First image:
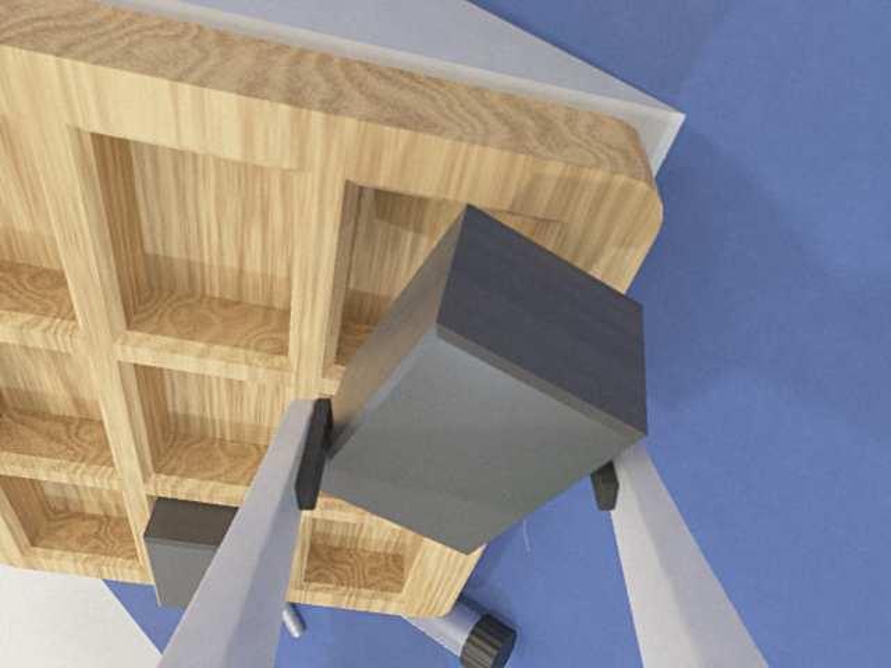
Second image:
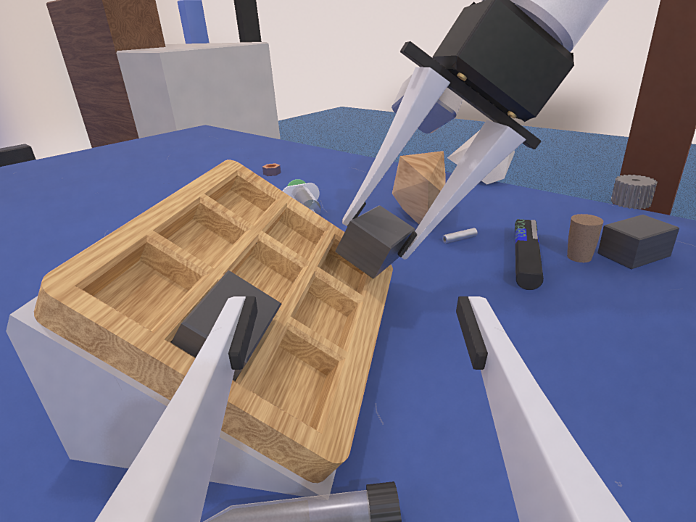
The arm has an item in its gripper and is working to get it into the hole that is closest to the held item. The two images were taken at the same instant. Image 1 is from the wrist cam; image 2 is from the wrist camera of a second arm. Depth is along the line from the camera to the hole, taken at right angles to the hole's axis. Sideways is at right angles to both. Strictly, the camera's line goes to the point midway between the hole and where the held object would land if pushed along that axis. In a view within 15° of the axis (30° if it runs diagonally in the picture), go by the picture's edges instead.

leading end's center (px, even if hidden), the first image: (480, 334)
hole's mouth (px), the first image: (429, 310)
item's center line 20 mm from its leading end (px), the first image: (460, 439)
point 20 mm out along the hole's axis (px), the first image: (422, 405)
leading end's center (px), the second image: (368, 255)
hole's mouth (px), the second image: (349, 263)
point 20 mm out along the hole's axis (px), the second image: (366, 240)
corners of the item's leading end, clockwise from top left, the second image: (336, 253), (364, 235), (396, 257), (372, 278)
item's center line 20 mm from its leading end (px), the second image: (382, 230)
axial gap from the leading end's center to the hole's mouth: 9.0 mm
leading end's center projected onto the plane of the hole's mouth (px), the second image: (360, 265)
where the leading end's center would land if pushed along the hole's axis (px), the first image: (481, 294)
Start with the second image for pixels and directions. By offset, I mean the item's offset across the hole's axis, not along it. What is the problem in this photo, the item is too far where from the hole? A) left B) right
B
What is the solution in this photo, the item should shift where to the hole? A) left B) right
A
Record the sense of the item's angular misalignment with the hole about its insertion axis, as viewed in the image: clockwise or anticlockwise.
clockwise
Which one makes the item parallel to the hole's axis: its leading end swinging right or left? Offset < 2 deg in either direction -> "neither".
left
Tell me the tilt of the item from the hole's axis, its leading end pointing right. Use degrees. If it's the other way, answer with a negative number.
8
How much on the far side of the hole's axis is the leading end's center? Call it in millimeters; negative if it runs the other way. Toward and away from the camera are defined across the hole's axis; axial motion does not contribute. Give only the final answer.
6.4
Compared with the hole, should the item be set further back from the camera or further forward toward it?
Further forward
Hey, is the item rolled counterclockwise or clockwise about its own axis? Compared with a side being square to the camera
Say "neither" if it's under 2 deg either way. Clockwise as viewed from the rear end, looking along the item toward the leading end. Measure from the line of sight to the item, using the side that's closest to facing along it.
clockwise
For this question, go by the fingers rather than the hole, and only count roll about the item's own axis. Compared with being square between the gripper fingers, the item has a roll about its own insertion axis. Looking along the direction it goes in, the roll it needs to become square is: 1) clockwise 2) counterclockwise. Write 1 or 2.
2
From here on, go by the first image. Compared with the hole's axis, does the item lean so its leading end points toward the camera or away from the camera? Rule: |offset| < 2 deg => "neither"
neither
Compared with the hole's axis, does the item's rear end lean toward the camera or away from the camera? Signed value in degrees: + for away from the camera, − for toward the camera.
-1
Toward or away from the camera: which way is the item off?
Toward the camera
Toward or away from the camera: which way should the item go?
Away from the camera
